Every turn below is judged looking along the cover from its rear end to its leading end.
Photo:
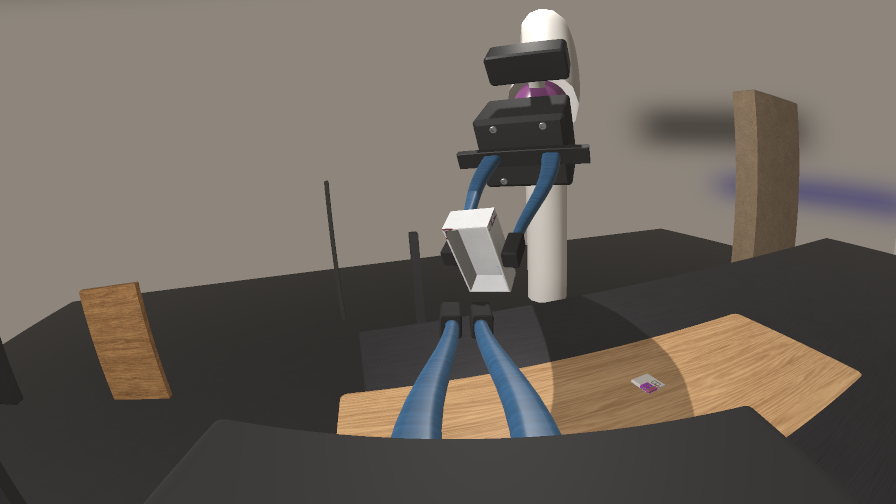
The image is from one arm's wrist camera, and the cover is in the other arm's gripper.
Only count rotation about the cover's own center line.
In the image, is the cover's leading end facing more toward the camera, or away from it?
toward
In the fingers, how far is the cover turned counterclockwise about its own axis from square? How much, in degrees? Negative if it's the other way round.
-4
